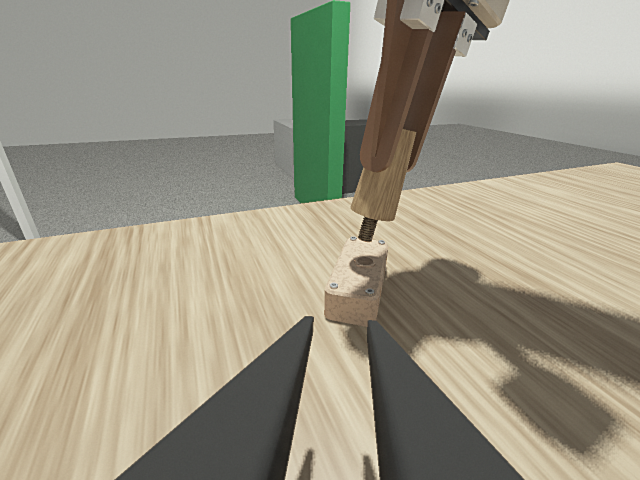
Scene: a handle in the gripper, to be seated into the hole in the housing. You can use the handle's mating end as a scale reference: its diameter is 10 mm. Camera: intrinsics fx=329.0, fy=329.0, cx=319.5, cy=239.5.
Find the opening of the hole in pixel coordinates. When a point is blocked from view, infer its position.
(365, 260)
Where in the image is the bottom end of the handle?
(364, 239)
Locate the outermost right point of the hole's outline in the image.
(373, 261)
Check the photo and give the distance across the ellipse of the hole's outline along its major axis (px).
16 px
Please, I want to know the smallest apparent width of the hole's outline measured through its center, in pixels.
8 px
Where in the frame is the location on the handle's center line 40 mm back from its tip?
(381, 180)
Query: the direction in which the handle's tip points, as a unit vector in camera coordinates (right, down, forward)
[-0.22, 0.91, 0.36]
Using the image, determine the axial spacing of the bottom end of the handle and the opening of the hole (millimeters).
16.7 mm
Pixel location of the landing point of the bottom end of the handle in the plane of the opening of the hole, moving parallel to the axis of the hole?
(362, 261)
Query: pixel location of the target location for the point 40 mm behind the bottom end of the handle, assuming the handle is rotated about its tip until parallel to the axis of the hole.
(369, 180)
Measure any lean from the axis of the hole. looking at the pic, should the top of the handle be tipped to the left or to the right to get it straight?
left
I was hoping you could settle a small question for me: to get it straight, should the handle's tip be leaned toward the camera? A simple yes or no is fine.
No
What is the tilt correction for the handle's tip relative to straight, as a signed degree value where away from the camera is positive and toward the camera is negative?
+7.3°
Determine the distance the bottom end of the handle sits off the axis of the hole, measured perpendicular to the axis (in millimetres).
1.6 mm
